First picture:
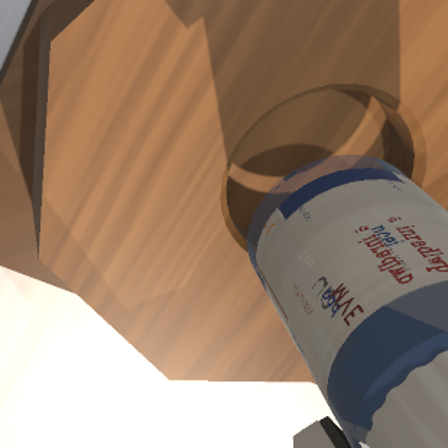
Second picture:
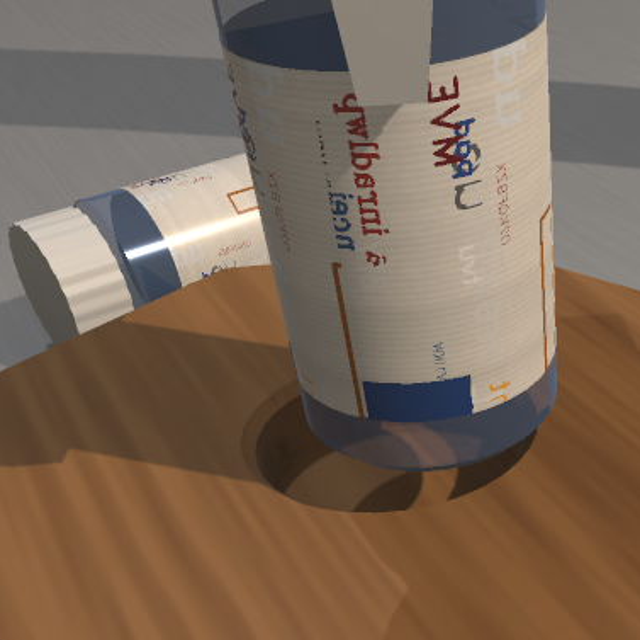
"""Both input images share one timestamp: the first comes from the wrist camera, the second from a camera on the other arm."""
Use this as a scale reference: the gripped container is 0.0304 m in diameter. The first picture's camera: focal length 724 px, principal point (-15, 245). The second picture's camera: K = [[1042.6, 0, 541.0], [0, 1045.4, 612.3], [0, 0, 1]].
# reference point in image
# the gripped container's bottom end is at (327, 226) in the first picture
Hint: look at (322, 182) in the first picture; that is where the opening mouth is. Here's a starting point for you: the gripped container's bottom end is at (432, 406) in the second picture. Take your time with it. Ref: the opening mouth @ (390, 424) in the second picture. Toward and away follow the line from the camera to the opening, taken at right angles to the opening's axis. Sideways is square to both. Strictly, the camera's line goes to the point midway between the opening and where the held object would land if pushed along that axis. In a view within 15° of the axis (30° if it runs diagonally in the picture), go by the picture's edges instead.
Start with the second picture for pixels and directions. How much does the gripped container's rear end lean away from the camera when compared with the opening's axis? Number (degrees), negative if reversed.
-2
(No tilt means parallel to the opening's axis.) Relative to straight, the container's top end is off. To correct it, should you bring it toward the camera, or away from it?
away
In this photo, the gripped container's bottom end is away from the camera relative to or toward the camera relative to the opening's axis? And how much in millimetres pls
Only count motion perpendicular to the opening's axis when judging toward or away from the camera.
toward, 4.3 mm
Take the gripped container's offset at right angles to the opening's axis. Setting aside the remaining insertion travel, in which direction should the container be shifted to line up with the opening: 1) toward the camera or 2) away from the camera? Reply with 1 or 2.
2
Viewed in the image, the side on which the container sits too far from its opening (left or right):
Right
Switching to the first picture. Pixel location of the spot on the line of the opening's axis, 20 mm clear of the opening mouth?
(372, 231)
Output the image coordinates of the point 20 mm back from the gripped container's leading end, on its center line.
(373, 284)
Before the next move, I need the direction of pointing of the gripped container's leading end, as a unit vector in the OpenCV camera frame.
[0.04, -0.49, 0.87]
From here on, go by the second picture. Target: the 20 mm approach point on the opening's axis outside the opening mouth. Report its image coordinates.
(369, 273)
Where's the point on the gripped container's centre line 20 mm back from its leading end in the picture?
(413, 249)
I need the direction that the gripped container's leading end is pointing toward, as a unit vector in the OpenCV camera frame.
[0.04, 0.72, 0.70]
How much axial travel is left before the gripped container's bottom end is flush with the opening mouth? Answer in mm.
4.5 mm
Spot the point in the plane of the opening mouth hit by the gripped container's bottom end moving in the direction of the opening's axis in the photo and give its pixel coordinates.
(436, 438)
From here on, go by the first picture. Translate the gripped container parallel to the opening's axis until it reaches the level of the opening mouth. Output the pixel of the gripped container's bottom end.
(318, 216)
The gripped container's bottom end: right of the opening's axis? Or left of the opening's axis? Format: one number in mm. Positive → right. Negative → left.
-4.6
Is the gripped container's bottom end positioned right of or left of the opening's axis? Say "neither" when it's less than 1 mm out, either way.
left
